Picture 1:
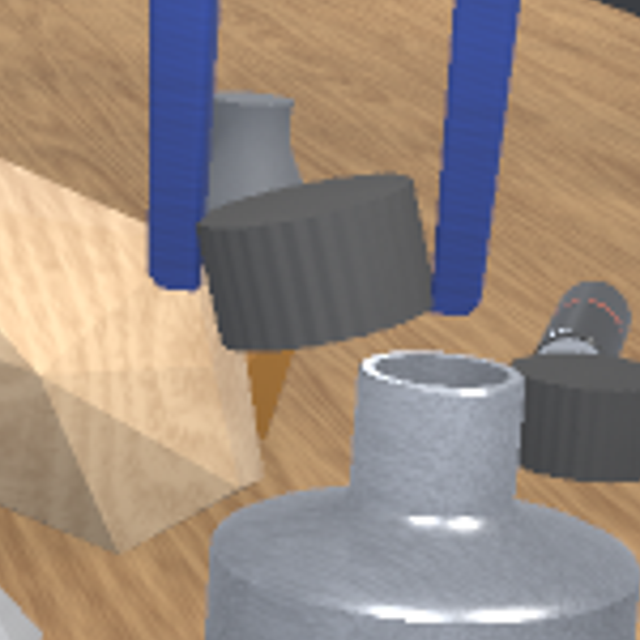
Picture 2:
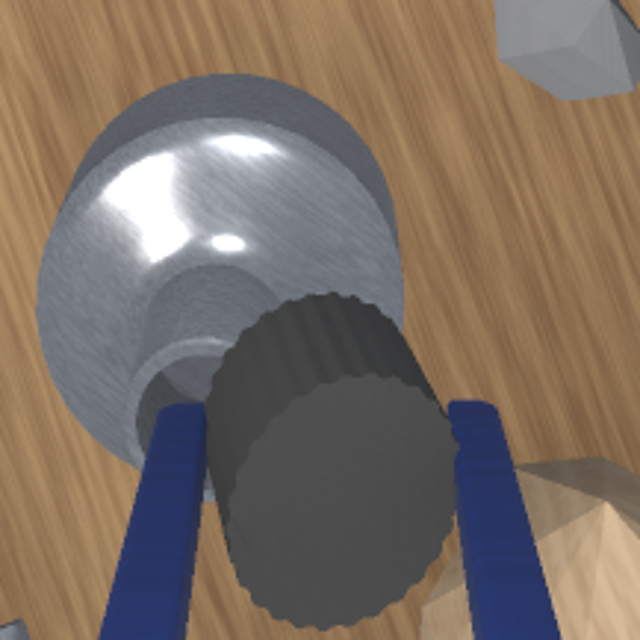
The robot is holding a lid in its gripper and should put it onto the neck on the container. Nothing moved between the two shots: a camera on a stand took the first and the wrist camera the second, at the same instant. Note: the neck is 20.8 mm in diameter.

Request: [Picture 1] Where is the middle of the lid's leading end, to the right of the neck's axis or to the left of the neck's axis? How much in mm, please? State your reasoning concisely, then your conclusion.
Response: Leading end at (329, 321), neck at (442, 370)
Gap along the axis ≈ 6.3 mm
Pushed straight on, it lands at (325, 372)
Its miss has a component of 115.7 px to the left
Scale that way ≈ 8.17 px/mm
Offset = 115.7 / 8.17 = 14.2 mm
Answer: left, 14.2 mm
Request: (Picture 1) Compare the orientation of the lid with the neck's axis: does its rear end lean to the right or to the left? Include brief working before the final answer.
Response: Leading end at (329, 321)
10 mm back along its center line: (312, 241)
If it were straight, that would be at (335, 240)
The difference has a component of 22.4 px to the left
At about 8.36 px/mm, that's 22.4 / 8.36 = 2.7 mm
Its rear end leans asin(2.7 / 10) = 16° that way, so its leading end points to the right
Answer: left
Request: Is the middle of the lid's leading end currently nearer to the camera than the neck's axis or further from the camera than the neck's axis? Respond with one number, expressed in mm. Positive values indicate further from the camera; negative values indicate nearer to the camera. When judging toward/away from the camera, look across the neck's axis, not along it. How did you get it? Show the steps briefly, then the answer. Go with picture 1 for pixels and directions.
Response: Picture 1: leading end at (329, 321), neck at (442, 370)
Picture 2: leading end at (311, 405), neck at (203, 422)
Let g be the gap along the axis, d the offset away from picture 1's camera, and s the offset to the right in picture 1
s ≈ -14.2 mm
In picture 1 it looks 4.8 mm out along the axis: 0.97 g + 0.23 d = 4.8
In picture 2 it looks -3.1 mm out along the axis: 0.6 g + 0.78 d + 0.17 s = -3.1
Solving: g = 6.3 mm, d = -5.7 mm
Answer: -5.7
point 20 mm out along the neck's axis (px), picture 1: (454, 211)
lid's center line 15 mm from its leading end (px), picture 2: (347, 500)
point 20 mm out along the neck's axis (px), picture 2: (183, 558)
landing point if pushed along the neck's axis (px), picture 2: (312, 368)
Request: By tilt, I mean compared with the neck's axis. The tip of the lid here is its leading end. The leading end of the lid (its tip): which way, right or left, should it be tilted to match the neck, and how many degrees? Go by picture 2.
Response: Right, 15°
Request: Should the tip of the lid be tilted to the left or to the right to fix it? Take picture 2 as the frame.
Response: The tip should be tilted to the right.
